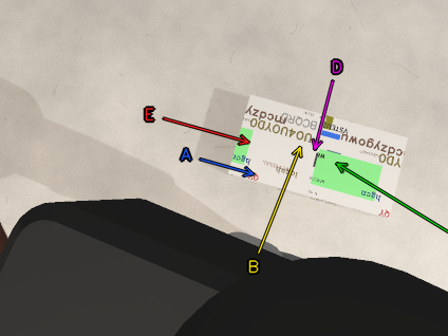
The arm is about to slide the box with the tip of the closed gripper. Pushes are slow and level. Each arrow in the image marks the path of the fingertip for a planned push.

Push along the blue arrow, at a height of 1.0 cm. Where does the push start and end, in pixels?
From [200, 159] to [252, 174]

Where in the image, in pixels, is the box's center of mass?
[313, 157]

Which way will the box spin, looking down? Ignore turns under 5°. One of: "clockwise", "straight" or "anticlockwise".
anticlockwise
